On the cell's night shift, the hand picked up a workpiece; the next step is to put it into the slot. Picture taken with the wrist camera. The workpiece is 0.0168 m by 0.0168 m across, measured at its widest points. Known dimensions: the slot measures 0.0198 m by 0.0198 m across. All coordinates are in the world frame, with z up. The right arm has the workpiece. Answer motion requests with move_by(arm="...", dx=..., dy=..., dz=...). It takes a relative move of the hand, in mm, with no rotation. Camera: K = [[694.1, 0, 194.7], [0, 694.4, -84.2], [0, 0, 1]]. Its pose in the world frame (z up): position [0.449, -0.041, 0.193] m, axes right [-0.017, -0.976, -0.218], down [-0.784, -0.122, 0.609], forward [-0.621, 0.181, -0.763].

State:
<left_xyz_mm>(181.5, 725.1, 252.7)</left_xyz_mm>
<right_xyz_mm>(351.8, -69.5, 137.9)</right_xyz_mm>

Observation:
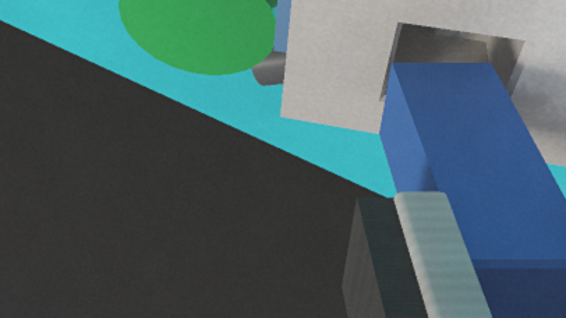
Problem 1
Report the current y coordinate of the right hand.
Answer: -69.5 mm

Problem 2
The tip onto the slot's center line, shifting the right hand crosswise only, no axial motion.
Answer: move_by(arm="right", dx=3.2, dy=-2.8, dz=0.0)
